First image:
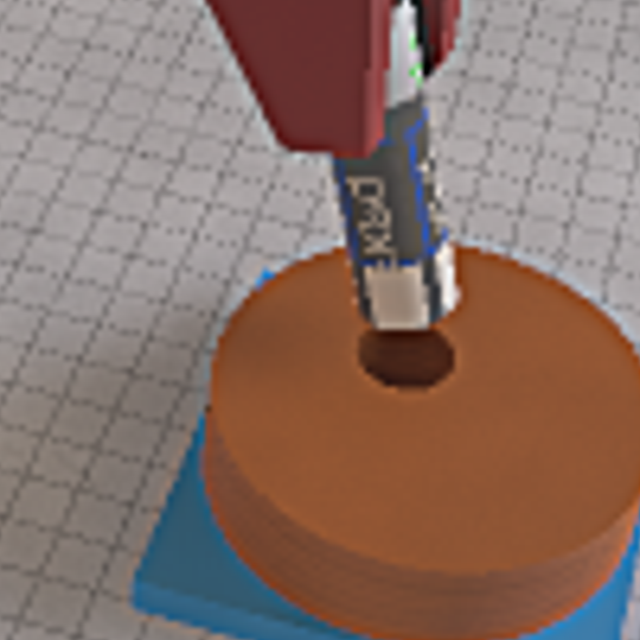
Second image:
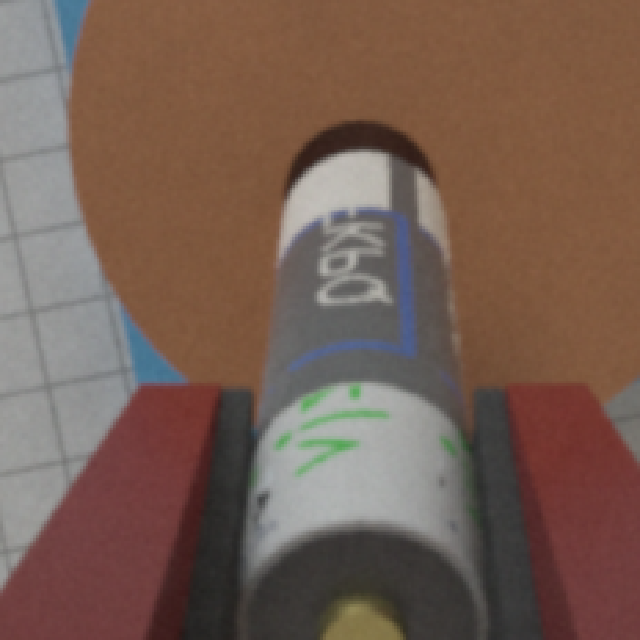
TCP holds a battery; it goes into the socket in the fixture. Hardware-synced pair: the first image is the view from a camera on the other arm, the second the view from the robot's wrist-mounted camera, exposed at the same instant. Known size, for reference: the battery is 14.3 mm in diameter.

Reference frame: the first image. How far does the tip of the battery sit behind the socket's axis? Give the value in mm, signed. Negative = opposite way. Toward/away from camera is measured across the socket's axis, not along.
0
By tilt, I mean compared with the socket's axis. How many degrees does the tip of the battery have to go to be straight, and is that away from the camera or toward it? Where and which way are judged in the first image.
7°, away from the camera
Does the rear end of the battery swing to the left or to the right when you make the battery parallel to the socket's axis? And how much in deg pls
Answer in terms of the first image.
right, 17°
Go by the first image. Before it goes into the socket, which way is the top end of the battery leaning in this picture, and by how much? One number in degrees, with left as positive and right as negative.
17°
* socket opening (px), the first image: [405, 353]
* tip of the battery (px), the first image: [408, 303]
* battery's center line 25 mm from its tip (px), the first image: [382, 158]
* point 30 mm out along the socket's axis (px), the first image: [434, 204]
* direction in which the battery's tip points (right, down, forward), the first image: [0.20, 0.79, 0.58]
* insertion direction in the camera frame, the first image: [-0.06, 0.69, 0.72]
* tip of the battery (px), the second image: [364, 224]
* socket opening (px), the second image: [361, 197]
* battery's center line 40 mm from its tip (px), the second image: [363, 513]
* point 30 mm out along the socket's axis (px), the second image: [370, 249]
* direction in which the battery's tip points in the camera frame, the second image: [0.00, -0.34, 0.94]
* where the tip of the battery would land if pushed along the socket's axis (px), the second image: [361, 209]
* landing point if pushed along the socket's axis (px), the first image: [398, 350]
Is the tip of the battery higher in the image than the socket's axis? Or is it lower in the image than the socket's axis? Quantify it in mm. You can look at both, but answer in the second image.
lower, 1 mm
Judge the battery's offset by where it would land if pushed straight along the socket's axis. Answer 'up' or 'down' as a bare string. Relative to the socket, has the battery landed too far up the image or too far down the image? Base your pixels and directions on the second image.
down
